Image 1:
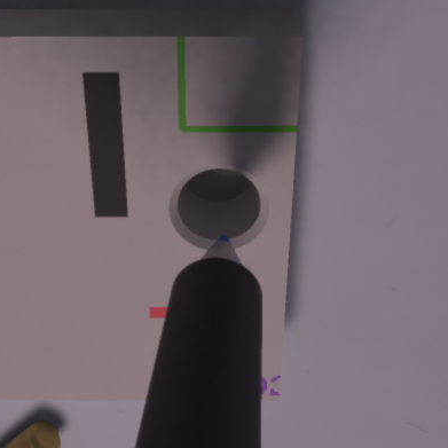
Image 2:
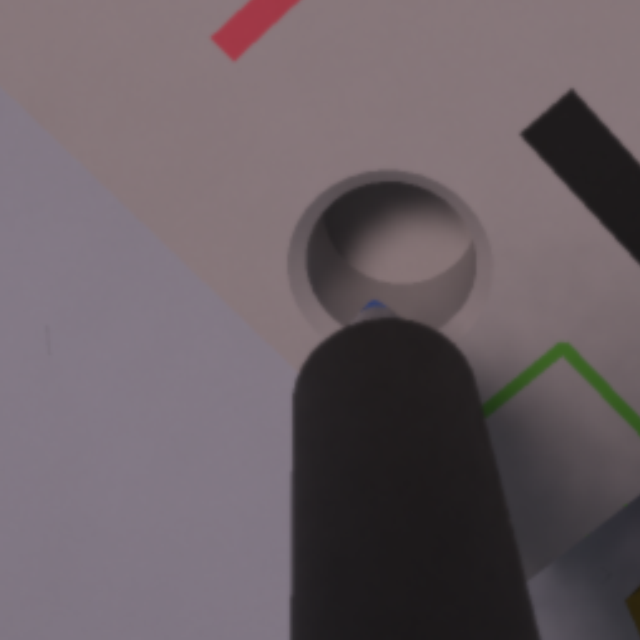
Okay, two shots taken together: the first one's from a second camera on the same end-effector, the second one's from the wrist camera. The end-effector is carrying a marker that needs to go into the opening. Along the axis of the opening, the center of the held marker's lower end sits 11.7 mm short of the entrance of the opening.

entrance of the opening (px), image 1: (219, 209)
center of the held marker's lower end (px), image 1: (223, 238)
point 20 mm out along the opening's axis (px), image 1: (220, 258)
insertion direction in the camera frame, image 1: [0.01, -0.47, 0.88]
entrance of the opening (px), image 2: (390, 268)
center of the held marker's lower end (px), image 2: (374, 307)
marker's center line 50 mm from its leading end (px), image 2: (403, 550)
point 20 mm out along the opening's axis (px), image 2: (378, 336)
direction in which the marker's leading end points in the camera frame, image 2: [-0.13, -0.37, 0.92]
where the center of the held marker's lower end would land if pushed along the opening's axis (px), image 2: (381, 269)
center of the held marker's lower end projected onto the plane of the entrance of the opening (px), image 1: (222, 211)

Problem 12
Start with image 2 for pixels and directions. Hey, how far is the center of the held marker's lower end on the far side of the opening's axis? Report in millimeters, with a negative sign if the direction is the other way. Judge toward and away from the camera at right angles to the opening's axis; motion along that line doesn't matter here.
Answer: 0

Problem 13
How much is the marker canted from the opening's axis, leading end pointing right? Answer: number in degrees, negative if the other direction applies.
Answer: -7

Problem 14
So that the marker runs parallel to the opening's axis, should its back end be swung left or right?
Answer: left

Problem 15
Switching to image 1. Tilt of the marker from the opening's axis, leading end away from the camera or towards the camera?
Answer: away
